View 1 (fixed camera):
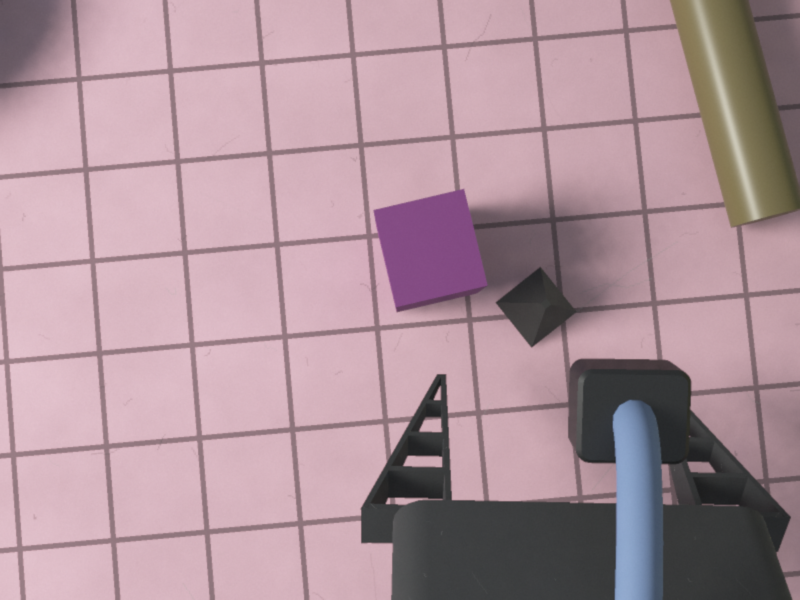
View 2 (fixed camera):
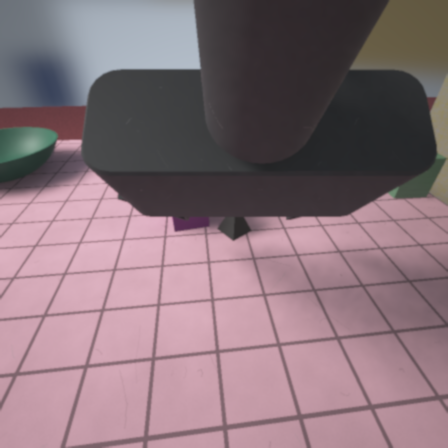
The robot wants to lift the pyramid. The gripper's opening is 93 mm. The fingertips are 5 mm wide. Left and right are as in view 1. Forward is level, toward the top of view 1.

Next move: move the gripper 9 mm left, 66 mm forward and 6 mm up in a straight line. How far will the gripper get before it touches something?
About 34 mm
